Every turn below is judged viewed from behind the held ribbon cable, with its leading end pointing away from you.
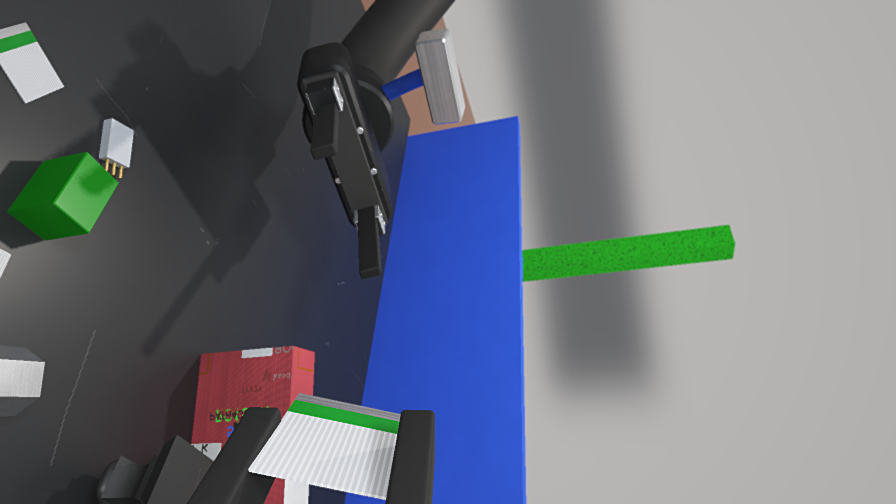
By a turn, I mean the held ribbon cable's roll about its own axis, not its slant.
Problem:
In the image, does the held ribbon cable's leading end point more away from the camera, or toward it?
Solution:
away

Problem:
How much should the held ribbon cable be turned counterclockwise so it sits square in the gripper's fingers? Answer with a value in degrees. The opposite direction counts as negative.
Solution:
12
